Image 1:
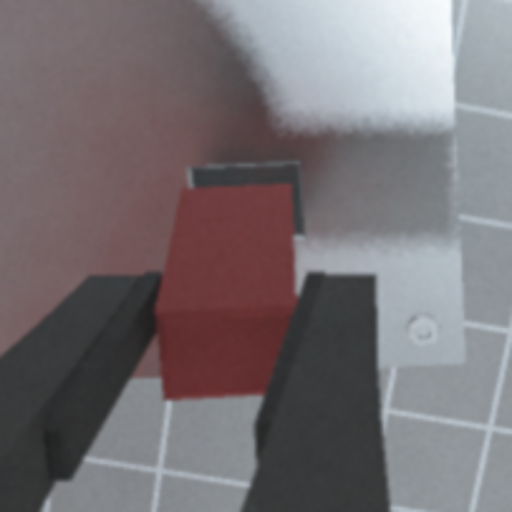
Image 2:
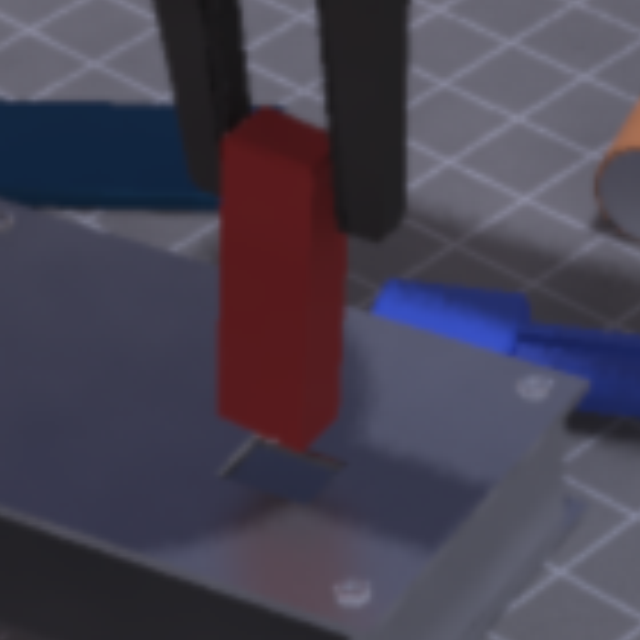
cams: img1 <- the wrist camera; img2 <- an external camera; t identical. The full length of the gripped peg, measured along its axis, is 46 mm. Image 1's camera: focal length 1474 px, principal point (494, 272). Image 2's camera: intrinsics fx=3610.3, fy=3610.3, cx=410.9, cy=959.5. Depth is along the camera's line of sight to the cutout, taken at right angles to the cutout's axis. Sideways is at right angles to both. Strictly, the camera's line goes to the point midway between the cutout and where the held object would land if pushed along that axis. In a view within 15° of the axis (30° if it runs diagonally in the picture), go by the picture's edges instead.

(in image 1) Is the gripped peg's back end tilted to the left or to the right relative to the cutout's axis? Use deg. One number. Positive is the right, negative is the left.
+6

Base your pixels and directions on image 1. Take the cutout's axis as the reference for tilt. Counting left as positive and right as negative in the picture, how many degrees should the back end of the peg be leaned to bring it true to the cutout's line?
6°

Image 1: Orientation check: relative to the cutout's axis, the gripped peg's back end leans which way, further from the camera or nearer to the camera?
Nearer

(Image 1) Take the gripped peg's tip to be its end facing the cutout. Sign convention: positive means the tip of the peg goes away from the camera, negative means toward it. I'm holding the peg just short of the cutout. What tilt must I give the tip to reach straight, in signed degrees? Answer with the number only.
-3
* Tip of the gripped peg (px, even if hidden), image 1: (238, 220)
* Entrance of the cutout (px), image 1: (247, 203)
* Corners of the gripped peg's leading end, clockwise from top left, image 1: (188, 192), (284, 189), (287, 247), (193, 251)
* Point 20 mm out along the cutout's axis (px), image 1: (226, 250)
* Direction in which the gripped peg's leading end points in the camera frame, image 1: [-0.14, -0.32, 0.94]
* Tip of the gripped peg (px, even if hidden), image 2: (277, 420)
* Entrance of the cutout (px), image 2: (281, 469)
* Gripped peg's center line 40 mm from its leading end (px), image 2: (286, 176)
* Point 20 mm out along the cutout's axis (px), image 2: (272, 348)
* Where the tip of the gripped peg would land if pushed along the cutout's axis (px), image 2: (281, 468)
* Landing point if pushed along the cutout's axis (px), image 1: (246, 202)
